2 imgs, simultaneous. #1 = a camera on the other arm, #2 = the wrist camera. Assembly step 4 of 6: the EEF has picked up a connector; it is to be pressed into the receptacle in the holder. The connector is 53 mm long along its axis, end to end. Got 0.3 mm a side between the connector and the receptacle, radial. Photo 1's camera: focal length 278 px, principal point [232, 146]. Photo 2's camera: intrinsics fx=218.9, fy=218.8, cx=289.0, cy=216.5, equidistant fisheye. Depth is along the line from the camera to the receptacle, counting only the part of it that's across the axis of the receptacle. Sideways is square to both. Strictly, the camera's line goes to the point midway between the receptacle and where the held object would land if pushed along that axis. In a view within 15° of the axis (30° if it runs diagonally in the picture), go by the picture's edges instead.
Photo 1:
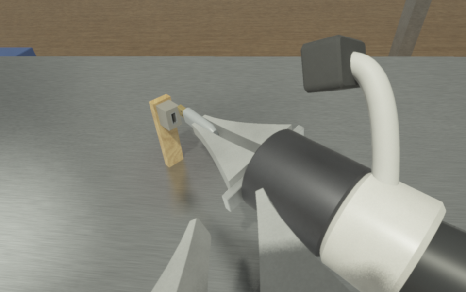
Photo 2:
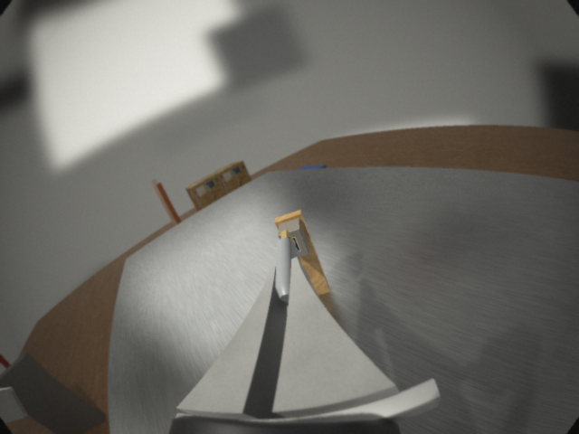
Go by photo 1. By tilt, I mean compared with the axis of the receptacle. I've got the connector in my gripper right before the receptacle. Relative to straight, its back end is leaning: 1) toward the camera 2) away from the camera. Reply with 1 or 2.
2
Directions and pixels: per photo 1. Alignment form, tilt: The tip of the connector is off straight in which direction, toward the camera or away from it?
The tip is off straight by 5° toward the camera.
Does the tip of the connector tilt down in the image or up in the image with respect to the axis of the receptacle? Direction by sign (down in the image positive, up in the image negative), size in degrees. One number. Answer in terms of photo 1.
-4
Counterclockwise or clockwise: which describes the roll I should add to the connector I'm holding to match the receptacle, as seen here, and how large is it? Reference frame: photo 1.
Clockwise, 9°.
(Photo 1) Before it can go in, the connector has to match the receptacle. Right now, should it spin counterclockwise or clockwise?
clockwise
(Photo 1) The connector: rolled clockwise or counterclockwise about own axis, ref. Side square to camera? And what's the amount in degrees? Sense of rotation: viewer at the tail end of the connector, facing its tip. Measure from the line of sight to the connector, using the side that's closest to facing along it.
Hard to tell from this view: probably between 32° clockwise and 4° clockwise. A closer look or another angle would help.
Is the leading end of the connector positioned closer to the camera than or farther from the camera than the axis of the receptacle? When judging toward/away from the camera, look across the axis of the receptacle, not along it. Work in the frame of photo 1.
closer
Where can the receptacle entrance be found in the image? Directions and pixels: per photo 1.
[174, 118]
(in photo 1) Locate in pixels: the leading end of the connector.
[180, 109]
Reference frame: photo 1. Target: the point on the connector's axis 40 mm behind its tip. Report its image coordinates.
[206, 128]
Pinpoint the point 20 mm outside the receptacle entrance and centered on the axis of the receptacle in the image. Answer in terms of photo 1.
[185, 125]
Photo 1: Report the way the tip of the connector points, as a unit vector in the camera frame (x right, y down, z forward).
[-0.70, -0.51, 0.50]
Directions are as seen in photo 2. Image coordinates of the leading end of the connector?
[288, 237]
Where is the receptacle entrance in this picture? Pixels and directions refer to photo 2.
[294, 245]
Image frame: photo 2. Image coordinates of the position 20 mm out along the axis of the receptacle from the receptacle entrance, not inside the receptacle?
[294, 261]
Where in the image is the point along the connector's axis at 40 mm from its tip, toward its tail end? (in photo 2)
[289, 282]
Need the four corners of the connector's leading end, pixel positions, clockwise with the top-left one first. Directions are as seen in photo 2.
[280, 232], [286, 229], [295, 241], [289, 244]
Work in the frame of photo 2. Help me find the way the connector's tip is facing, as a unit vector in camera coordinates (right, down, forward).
[-0.02, -0.52, 0.86]
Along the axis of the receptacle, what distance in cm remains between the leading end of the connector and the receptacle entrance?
1.35 cm
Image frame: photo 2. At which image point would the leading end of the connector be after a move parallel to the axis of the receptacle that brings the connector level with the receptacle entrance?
[288, 227]
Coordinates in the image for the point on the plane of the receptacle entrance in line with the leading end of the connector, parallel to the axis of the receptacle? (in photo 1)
[172, 104]
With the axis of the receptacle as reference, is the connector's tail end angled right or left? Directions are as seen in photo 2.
right
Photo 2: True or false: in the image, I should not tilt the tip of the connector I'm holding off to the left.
True
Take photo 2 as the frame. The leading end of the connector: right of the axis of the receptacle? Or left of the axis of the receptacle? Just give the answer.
left
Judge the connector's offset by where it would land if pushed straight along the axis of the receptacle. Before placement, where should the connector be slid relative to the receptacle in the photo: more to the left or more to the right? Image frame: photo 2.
It should be slid more to the right.
